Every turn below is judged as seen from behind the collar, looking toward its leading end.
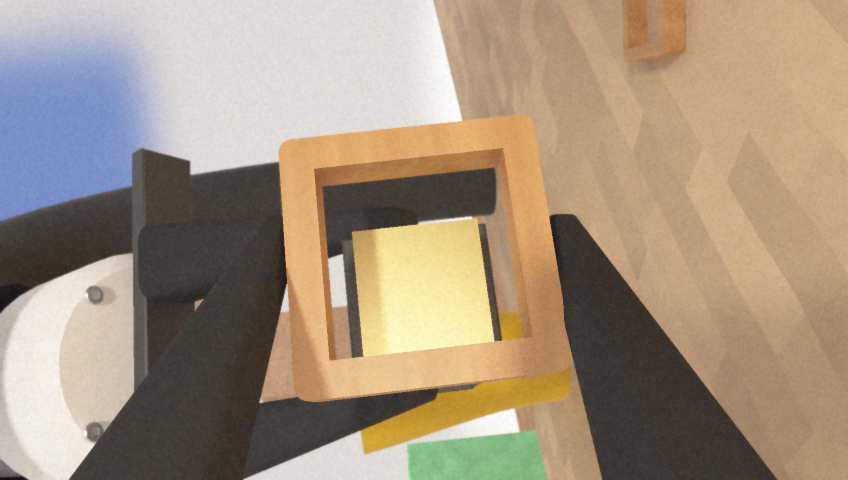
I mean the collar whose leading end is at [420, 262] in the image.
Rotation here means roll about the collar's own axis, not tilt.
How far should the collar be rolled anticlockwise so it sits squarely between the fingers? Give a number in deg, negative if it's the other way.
-6
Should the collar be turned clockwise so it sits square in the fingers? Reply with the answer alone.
yes
